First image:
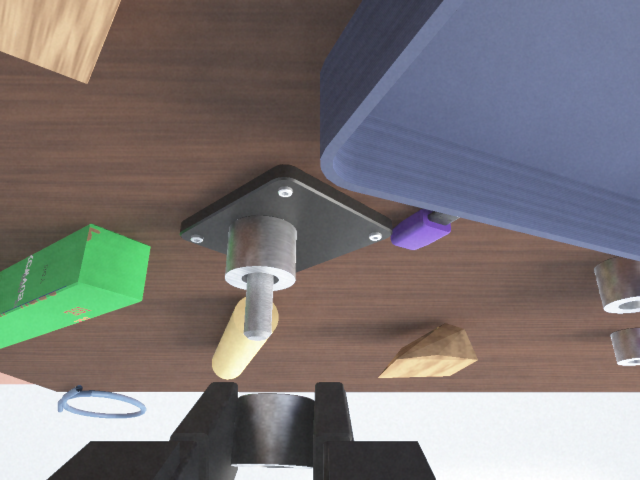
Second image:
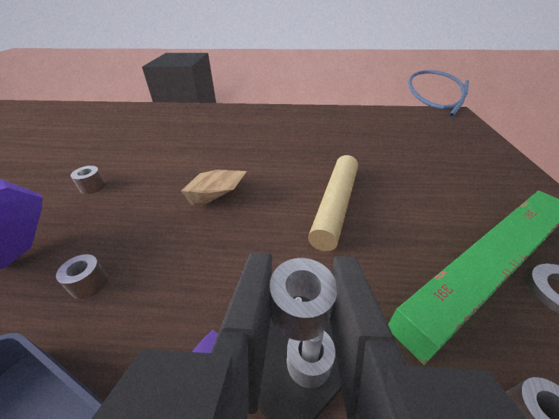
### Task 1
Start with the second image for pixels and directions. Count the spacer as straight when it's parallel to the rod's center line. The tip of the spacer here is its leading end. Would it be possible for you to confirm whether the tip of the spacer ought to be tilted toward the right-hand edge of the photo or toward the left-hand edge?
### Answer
It ought to be tilted toward the right-hand edge.
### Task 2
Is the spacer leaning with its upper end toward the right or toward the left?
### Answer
Its upper end is leaning toward the right.
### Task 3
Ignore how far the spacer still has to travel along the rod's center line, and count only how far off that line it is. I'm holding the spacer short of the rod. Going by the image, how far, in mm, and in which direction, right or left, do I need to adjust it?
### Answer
6.3 mm, right
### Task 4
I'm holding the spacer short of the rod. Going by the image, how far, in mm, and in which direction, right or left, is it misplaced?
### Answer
6.3 mm, left
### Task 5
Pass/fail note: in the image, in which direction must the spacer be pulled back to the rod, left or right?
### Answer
Right
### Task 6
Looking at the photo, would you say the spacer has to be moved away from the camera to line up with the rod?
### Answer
Yes
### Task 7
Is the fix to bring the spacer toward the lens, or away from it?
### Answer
Away from the lens, 2.2 mm.
